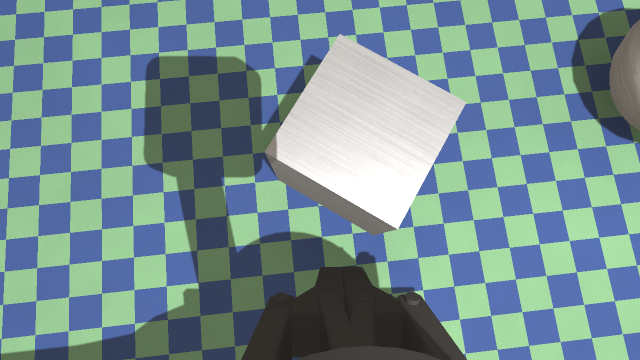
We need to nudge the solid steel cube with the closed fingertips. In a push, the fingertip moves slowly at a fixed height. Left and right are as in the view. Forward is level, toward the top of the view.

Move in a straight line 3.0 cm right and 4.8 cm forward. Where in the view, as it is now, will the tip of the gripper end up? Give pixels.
(415, 159)

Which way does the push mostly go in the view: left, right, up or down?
up

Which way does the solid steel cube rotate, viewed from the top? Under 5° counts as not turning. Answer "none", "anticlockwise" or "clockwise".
anticlockwise
